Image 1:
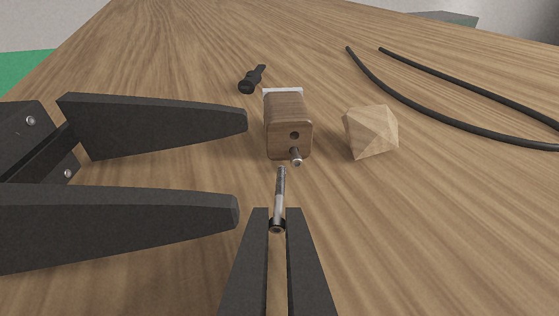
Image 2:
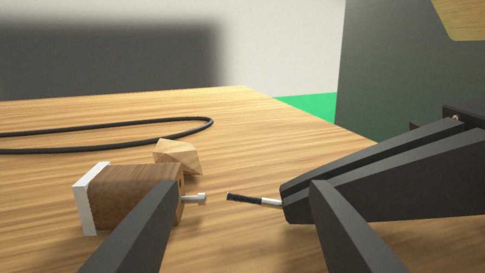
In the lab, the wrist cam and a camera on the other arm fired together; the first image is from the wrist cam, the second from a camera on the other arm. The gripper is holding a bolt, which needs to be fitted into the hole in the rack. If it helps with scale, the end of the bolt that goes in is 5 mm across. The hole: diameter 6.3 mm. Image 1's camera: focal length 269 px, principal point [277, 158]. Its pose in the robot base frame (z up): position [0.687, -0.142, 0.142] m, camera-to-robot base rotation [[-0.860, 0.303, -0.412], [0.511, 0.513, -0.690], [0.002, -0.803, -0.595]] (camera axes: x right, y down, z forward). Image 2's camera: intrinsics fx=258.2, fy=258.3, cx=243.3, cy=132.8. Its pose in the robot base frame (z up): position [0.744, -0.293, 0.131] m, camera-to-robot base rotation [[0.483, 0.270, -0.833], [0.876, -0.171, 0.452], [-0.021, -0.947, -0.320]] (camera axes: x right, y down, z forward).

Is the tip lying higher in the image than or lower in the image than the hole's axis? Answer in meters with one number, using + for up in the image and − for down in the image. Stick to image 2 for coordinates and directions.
-0.0083

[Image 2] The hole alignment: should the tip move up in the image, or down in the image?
Up

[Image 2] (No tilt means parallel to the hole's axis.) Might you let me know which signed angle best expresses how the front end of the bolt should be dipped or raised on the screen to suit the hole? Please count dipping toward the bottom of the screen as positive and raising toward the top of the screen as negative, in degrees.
+11°

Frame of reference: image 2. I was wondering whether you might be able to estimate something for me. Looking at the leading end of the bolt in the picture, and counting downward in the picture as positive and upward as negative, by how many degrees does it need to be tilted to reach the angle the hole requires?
+11°

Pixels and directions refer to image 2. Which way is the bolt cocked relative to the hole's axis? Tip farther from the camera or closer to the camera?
Farther

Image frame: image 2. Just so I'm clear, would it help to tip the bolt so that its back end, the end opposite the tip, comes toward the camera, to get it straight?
No

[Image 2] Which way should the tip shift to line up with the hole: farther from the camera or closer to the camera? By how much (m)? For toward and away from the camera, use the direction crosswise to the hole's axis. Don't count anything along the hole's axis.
0.0076 m farther
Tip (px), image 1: [281, 168]
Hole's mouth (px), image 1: [294, 135]
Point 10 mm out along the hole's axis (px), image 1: [296, 144]
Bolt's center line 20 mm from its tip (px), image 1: [279, 197]
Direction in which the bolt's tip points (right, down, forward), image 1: [0.07, -0.70, 0.71]
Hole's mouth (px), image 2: [180, 183]
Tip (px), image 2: [227, 196]
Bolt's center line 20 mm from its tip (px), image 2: [261, 201]
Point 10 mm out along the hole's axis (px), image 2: [196, 183]
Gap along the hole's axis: 0.0283 m
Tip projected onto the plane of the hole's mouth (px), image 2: [177, 198]
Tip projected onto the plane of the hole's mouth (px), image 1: [277, 140]

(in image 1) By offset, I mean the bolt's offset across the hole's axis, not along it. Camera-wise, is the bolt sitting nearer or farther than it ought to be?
farther

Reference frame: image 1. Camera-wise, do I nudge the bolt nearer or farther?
nearer
